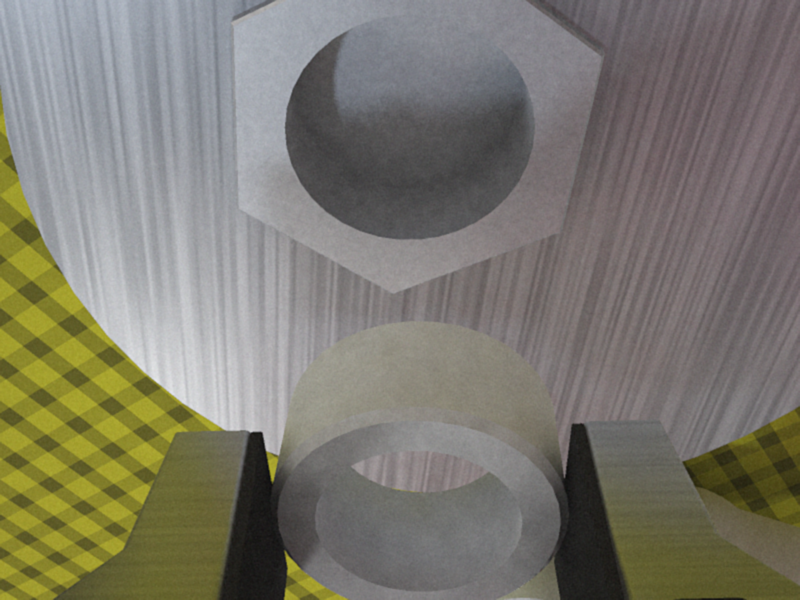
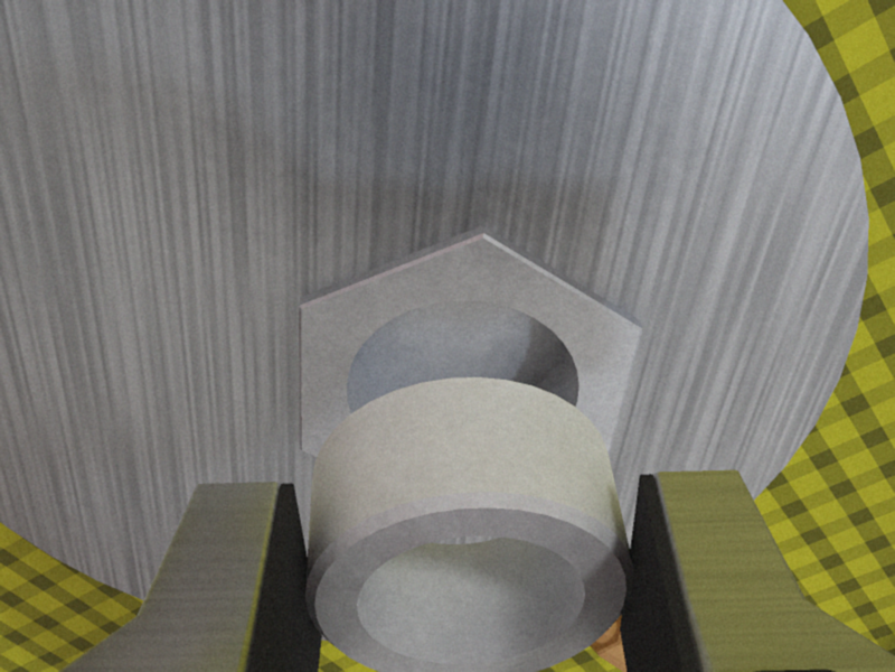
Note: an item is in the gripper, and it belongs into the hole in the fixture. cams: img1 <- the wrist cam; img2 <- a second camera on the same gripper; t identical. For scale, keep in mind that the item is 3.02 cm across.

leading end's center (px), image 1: (421, 428)
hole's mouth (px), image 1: (409, 137)
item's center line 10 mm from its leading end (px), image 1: (419, 494)
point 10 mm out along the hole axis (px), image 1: (411, 176)
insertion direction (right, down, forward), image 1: [-0.01, -0.62, 0.78]
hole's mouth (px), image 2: (462, 393)
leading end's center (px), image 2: (461, 483)
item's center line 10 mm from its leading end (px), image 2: (468, 565)
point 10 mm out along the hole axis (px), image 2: (464, 444)
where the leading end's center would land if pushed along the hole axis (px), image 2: (457, 286)
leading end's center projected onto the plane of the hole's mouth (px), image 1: (415, 252)
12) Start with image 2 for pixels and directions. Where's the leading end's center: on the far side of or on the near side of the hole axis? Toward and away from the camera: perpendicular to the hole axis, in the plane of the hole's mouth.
near side
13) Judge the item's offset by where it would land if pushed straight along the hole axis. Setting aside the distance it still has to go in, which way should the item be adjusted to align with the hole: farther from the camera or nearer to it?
Farther
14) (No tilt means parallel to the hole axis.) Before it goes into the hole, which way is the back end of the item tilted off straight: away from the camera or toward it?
The back end is tilted 4° away from the camera.
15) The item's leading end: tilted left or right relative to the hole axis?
left
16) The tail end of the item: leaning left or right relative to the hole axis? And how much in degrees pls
right, 3°
